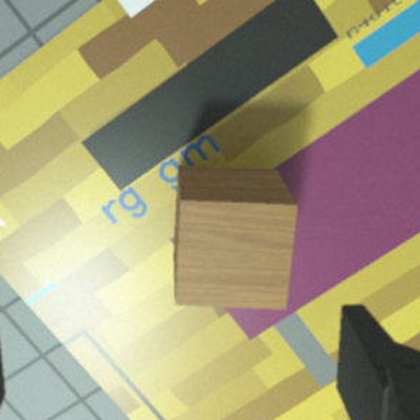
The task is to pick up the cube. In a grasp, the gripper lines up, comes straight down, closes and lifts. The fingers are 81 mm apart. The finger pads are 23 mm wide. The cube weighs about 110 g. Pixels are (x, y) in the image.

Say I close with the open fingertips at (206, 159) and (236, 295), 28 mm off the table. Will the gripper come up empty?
No
